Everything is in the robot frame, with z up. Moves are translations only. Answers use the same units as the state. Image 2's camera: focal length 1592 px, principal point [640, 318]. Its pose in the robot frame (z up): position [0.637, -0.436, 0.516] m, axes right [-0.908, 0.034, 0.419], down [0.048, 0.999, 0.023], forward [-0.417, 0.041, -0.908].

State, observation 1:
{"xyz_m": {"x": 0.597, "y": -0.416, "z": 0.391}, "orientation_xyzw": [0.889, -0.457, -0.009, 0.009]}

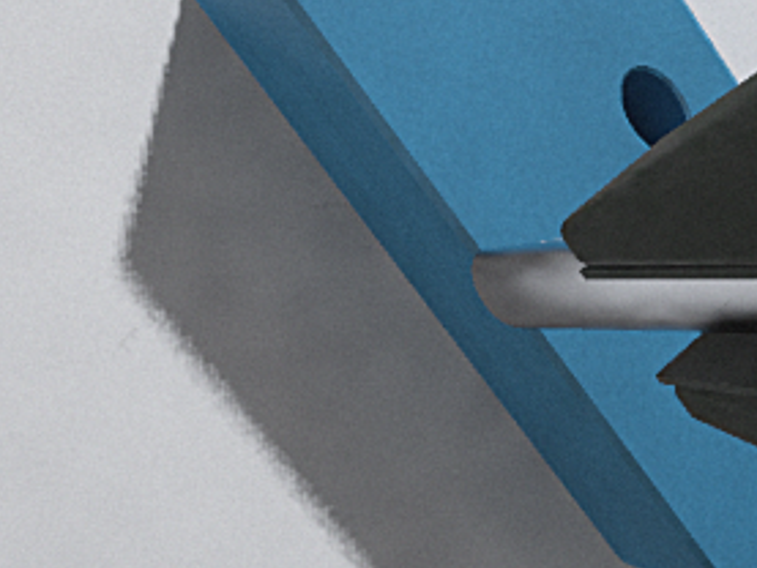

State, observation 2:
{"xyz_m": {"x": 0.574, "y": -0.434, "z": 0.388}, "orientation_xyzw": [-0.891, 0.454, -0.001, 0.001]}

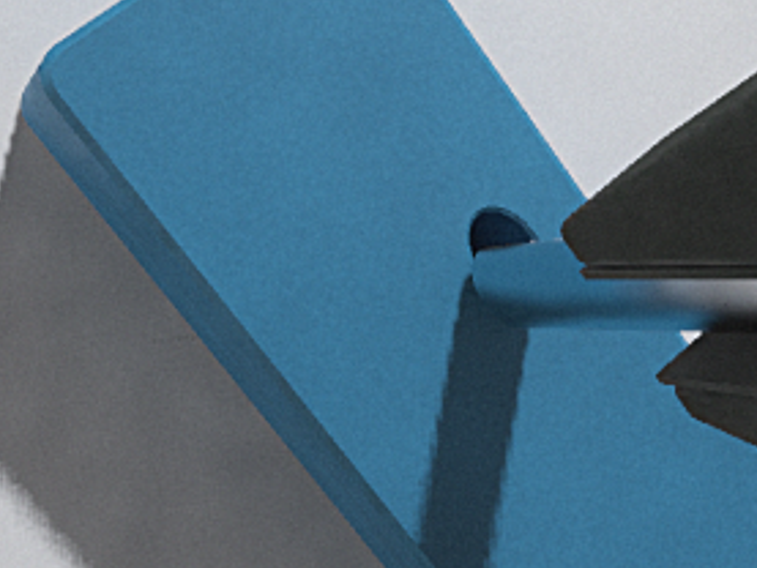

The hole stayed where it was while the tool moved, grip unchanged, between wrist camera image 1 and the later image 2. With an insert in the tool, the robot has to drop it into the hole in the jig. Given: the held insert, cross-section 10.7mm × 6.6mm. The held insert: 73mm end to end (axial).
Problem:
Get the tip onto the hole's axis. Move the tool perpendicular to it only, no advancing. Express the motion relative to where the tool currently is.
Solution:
{"x": -0.001, "y": -0.004, "z": 0.000}
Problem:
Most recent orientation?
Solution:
[-0.891, 0.454, -0.001, 0.001]
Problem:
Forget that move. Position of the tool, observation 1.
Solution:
{"x": 0.597, "y": -0.416, "z": 0.391}
